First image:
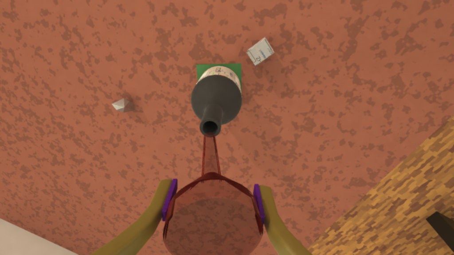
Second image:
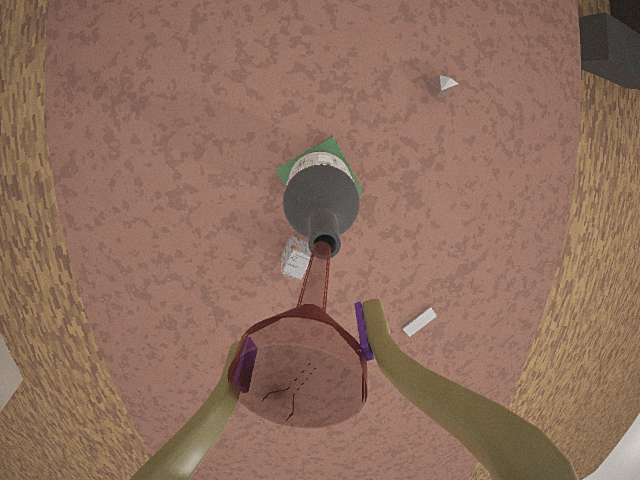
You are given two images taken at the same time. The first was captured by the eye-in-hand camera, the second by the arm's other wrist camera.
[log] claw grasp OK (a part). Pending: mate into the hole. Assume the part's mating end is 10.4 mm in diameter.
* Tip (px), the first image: (209,137)
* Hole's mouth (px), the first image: (210,128)
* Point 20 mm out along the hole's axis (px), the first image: (207,140)
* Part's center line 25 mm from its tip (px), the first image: (210,156)
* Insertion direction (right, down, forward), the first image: [0.03, -0.41, 0.91]
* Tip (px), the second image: (321,249)
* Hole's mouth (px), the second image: (324,245)
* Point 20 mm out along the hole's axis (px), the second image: (326,264)
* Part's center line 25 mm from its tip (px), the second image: (316,279)
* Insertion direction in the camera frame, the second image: [-0.02, -0.40, 0.91]
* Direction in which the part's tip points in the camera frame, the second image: [0.09, -0.45, 0.89]
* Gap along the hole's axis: 9.8 mm
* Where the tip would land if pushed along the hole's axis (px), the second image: (321,240)
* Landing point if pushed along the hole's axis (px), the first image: (210,131)
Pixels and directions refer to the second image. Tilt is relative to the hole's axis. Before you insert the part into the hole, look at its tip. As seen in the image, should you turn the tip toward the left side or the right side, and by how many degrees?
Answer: The left side, 6 degrees
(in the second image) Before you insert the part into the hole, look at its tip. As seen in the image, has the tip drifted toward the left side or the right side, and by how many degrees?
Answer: The right side, 6 degrees
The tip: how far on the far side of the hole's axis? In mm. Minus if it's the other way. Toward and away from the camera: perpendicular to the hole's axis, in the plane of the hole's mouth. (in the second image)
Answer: -2.6
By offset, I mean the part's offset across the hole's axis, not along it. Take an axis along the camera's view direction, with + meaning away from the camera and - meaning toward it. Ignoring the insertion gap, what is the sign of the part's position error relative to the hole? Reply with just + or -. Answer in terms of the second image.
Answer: -
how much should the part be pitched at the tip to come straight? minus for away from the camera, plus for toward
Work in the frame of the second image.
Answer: -2°
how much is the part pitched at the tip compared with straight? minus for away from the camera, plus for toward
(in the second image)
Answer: +2°
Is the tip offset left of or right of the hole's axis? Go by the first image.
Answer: Right
